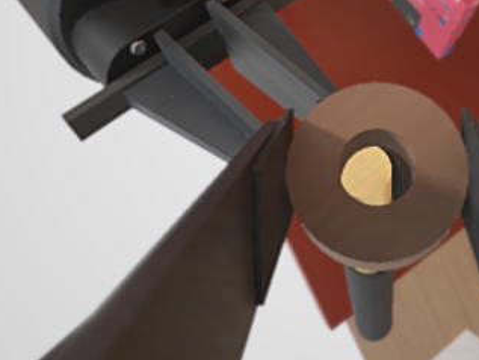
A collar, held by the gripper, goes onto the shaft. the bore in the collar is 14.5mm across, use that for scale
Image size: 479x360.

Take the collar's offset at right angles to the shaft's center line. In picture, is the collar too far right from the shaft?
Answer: Yes
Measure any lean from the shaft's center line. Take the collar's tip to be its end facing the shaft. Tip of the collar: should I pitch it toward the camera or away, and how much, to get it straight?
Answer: Toward, 9°
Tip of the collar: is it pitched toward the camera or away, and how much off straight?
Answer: Away, 9°
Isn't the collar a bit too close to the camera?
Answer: Yes
